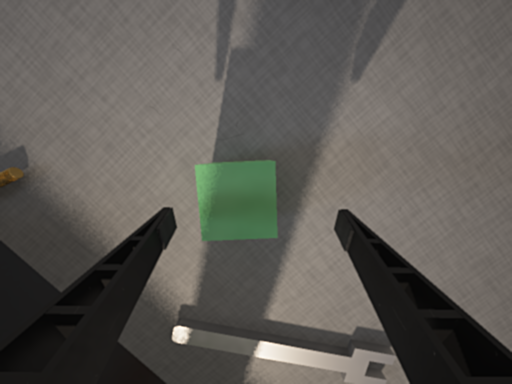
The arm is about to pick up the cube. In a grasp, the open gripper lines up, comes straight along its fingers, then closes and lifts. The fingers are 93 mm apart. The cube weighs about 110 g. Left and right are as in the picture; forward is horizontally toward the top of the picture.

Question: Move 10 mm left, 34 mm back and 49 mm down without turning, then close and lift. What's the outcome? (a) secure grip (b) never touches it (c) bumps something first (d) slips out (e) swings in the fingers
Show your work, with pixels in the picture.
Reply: Open fingertips: [188, 239] and [299, 240]
Their height above the table: 11 mm
Way in: clear.
Between the pads: nothing. They close 9 mm to the side of it.
Answer: b

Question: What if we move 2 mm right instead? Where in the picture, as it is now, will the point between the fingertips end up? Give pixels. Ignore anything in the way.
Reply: [259, 218]
